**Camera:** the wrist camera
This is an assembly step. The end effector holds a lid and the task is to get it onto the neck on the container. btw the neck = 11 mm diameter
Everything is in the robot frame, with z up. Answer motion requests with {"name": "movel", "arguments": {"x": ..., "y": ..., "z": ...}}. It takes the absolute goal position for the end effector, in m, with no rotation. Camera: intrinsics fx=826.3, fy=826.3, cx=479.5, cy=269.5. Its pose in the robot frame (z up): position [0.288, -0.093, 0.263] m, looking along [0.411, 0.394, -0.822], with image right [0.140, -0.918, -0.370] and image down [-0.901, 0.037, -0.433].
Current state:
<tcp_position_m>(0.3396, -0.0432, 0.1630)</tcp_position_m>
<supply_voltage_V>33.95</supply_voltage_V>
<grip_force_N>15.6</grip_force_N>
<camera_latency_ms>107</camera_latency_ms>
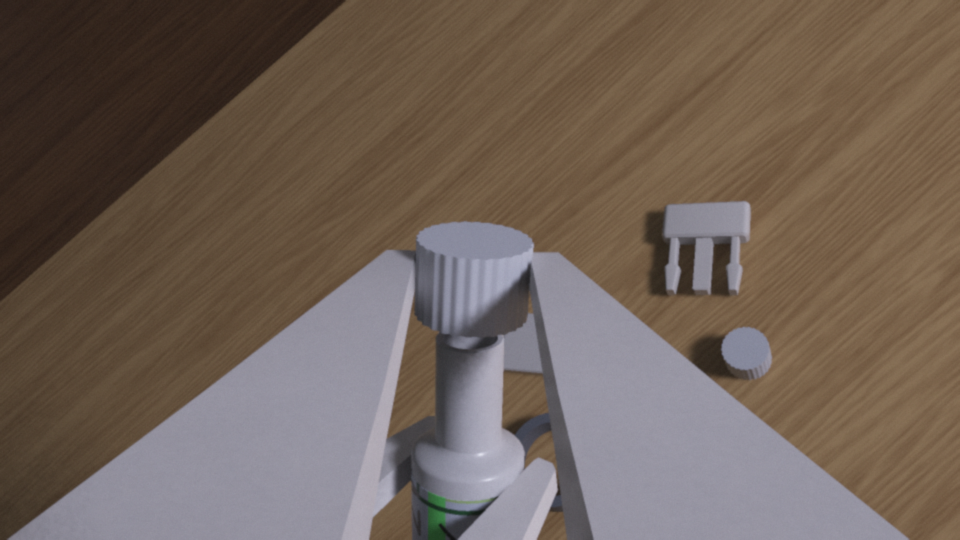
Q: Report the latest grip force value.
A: 15.6 N
